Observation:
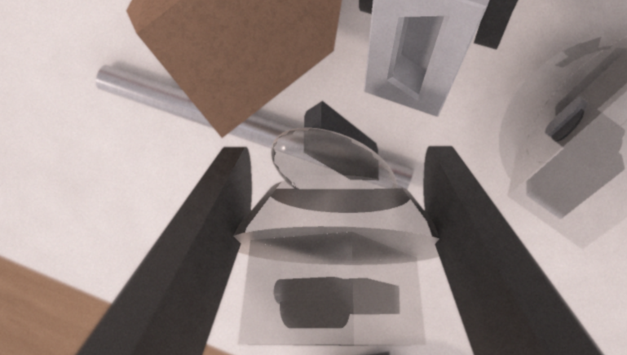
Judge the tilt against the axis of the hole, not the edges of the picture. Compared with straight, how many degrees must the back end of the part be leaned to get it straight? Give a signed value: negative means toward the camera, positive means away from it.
+2°
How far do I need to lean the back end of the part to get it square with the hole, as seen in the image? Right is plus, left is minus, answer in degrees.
-21°
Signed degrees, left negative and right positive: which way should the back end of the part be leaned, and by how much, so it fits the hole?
-21°
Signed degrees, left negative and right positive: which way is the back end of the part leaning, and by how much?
+21°
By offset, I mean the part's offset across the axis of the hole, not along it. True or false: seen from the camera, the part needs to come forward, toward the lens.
True
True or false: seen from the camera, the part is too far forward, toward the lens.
False
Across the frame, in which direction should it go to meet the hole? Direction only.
right
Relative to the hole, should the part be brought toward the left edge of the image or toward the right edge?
It should be brought toward the right edge.
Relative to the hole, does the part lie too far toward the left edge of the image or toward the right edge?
It lies too far toward the left edge.
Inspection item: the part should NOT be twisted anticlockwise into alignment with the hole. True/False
True
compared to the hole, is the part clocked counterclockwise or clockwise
counterclockwise
